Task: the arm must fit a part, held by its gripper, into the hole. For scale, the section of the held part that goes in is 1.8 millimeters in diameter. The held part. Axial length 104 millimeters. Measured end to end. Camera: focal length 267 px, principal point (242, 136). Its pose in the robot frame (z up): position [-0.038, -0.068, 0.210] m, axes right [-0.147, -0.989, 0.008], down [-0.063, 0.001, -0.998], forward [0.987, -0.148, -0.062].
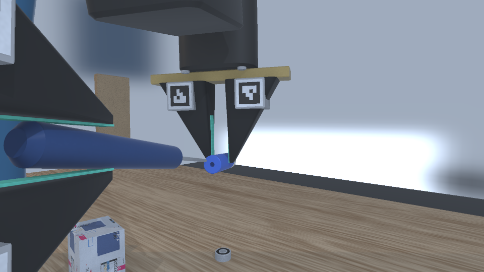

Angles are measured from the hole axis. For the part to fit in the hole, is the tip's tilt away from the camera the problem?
Yes

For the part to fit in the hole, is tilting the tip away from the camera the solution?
No

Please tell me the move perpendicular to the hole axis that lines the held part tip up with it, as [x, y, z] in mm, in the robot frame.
[-1.3, -2.7, -2.1]

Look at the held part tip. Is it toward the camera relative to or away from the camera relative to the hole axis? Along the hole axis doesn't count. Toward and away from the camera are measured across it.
Away

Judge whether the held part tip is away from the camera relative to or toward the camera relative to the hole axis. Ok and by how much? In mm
2.4 mm away

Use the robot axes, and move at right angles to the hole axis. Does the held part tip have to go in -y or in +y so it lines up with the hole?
-y

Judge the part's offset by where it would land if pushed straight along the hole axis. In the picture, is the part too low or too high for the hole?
It's too high in the picture.

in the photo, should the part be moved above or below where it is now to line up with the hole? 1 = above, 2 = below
2

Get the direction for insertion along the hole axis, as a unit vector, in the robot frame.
[0.92, -0.37, -0.08]
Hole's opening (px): (212, 164)
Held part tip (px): (206, 160)
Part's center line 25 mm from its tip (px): (188, 158)
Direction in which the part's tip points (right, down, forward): [0.22, 0.12, 0.97]
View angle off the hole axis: 20°
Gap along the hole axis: 0.6 mm
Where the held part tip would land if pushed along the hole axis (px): (207, 160)
